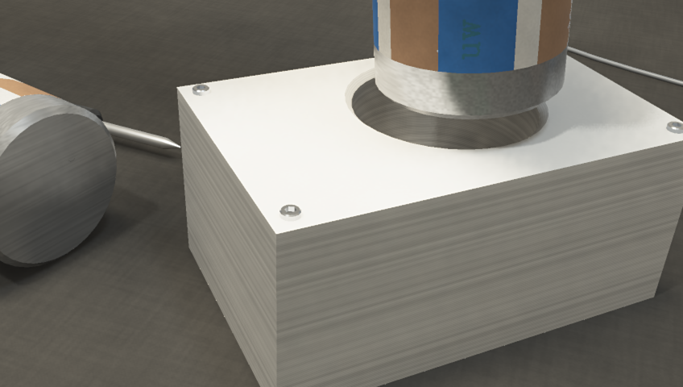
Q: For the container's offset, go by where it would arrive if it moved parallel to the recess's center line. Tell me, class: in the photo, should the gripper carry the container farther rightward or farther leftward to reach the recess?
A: It should carry it farther leftward.

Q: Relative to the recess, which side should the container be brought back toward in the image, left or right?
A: Left

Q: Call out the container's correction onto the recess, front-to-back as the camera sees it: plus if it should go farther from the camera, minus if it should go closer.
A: +4.5 mm

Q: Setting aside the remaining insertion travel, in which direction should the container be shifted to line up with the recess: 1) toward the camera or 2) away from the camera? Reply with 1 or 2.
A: 2

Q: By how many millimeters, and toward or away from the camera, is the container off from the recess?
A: 4.5 mm toward the camera.

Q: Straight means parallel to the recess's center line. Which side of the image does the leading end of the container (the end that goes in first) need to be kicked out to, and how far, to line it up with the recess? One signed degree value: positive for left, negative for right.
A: 5°
